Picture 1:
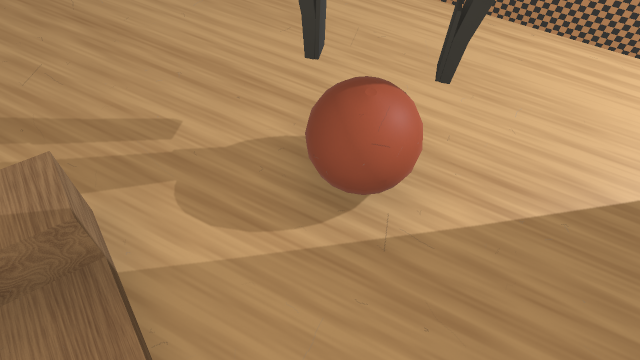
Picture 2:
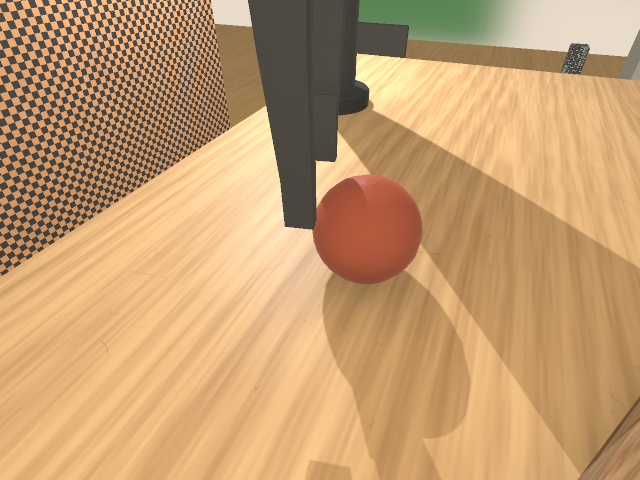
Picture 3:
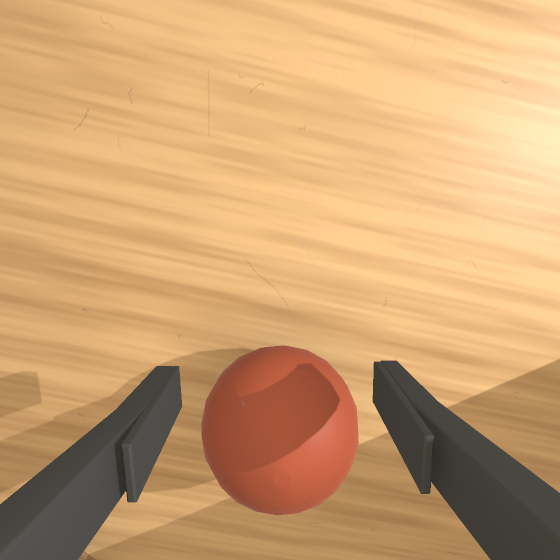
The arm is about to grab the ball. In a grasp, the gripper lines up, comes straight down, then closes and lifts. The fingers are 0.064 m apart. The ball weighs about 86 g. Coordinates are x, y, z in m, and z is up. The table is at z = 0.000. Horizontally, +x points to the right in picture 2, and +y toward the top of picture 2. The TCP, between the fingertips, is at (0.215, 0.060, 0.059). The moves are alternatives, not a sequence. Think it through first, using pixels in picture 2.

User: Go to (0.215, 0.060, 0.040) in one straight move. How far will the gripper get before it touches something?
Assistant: Path of the gripper's tip: (314, 187) to (314, 214)
Height above the table: 0.059 m to 0.040 m
Nothing is in the way.
Answer: All the way

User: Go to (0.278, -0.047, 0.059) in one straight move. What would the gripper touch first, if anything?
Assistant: Path of the gripper's tip: (314, 187) to (489, 343)
Height above the table: 0.059 m to 0.059 m
After 0.022 m, a finger hits the ball at (354, 176).
Answer: The ball
